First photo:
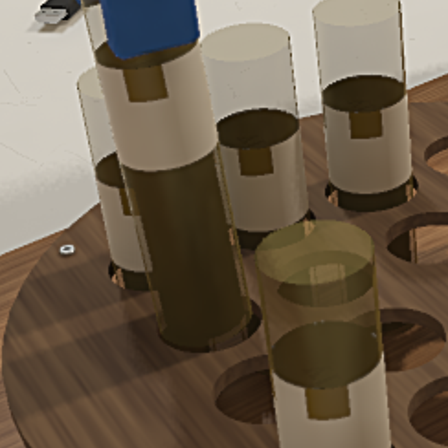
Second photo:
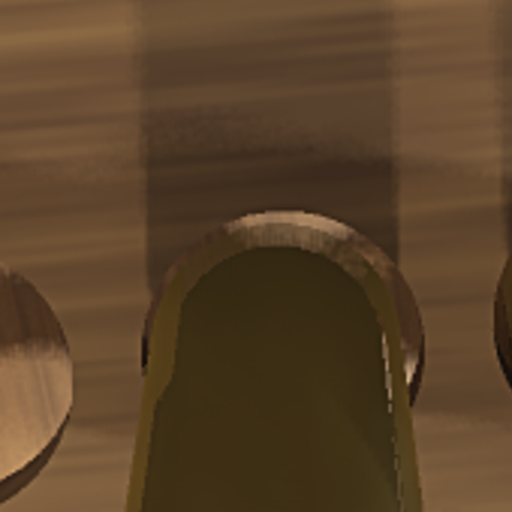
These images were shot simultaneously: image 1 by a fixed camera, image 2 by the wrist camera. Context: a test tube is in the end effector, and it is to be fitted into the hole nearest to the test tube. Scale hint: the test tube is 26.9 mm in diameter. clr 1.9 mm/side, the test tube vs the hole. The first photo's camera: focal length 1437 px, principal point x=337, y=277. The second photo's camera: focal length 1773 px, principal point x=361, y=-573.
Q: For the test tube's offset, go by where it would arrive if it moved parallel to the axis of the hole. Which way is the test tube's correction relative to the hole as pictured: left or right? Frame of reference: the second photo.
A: Right
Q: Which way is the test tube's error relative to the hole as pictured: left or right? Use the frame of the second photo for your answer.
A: Left
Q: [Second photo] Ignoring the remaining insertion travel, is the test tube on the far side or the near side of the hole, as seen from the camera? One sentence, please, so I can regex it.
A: It is on the near side.
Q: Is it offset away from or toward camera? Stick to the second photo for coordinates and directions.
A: Toward
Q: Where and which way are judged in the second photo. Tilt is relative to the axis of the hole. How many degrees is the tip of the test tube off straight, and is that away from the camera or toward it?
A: 2°, away from the camera
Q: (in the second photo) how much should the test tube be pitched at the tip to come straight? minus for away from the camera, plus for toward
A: +2°
